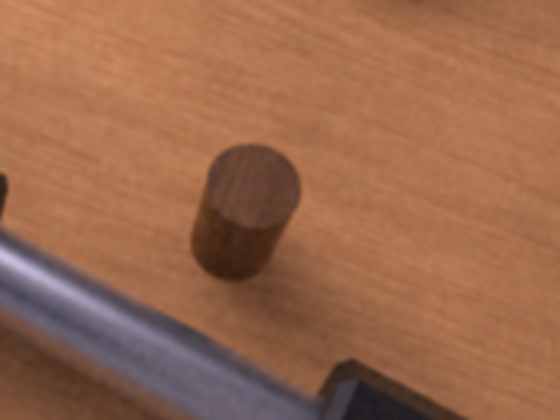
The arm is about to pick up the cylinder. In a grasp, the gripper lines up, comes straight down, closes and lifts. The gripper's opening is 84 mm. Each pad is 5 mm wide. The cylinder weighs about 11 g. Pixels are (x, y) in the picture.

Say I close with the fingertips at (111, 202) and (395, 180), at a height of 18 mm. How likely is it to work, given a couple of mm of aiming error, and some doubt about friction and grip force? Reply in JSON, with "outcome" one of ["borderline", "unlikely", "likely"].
{"outcome": "borderline"}
